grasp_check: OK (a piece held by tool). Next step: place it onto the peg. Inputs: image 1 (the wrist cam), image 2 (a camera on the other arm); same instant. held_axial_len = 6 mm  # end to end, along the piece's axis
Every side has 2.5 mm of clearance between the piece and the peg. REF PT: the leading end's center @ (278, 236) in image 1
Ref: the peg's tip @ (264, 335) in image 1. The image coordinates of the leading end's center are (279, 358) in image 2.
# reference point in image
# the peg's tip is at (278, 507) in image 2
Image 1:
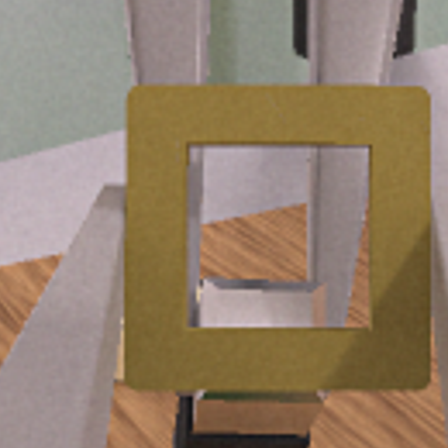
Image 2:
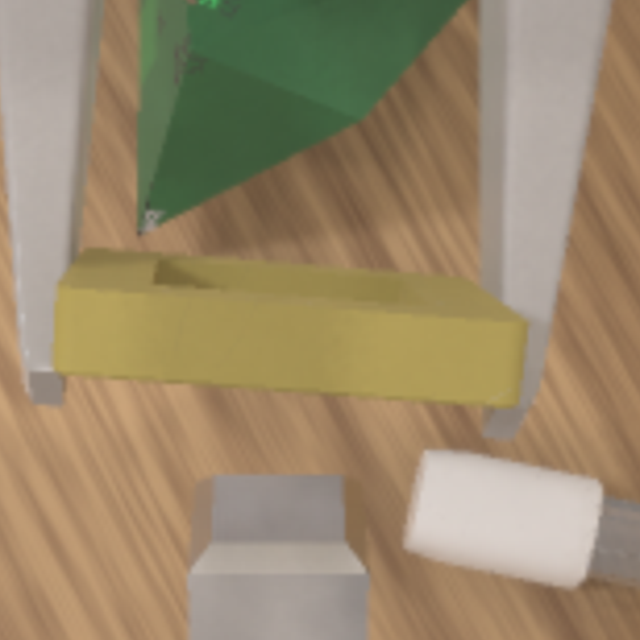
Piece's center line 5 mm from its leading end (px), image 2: (284, 297)
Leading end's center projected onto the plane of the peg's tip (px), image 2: (278, 549)
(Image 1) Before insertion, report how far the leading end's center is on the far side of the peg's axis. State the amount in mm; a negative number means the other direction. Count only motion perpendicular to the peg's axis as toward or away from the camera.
+6.7
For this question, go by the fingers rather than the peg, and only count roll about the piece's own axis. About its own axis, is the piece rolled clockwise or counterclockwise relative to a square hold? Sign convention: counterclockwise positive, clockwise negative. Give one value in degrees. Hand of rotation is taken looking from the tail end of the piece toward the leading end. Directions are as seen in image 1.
0.0
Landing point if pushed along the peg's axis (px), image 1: (265, 282)
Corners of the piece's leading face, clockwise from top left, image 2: (82, 317), (458, 346), (523, 410), (49, 374)
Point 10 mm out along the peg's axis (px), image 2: (278, 409)
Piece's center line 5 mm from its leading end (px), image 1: (278, 236)
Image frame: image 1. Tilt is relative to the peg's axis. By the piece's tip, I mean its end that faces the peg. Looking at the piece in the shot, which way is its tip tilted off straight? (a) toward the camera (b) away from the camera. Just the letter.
b
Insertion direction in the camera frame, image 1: [-0.11, 0.38, 0.92]
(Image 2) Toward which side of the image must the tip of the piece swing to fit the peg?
Right
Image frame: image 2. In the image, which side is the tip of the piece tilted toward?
Left
